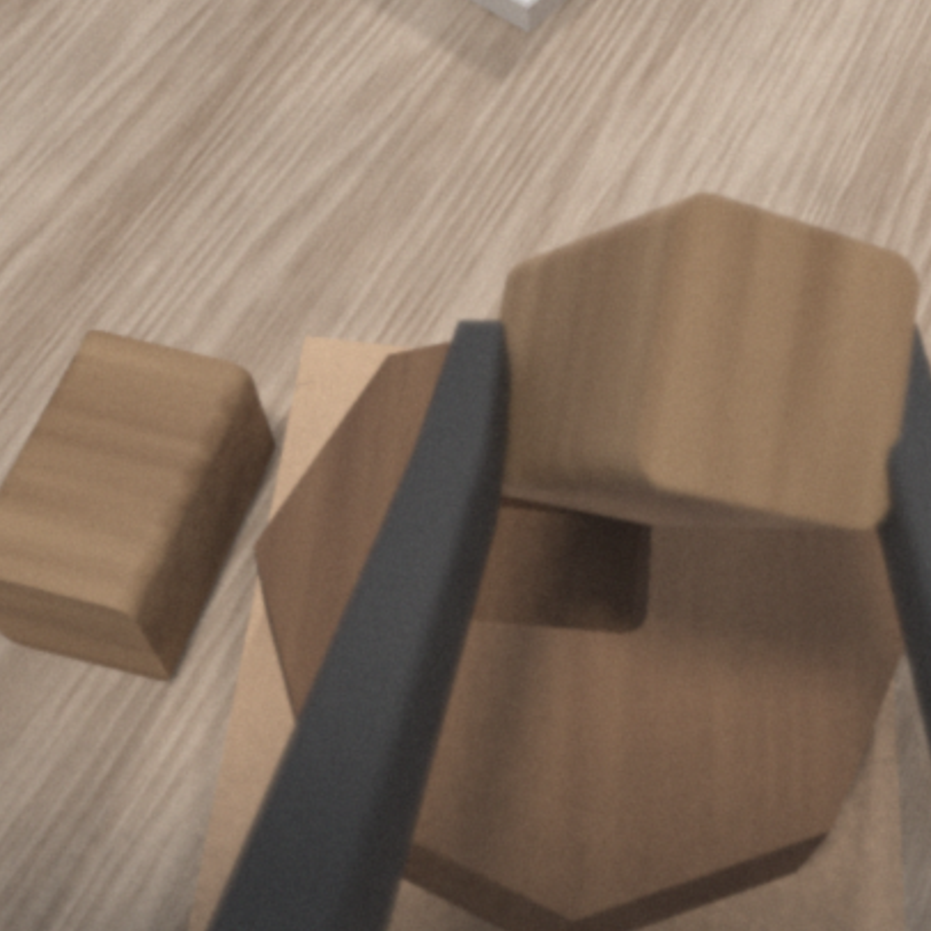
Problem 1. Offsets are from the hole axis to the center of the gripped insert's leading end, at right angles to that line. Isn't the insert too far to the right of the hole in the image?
Yes

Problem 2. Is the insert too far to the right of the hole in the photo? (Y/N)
Y

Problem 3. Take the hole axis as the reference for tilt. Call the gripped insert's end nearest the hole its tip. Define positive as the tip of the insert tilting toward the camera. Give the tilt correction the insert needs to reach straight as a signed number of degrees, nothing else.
24

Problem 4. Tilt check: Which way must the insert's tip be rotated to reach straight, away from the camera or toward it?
The tip must be rotated 24° toward the camera.

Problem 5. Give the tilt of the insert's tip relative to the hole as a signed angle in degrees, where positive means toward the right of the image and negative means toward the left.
-23°

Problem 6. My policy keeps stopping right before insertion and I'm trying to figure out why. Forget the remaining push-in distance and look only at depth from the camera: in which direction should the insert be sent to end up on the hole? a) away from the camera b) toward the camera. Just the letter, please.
a
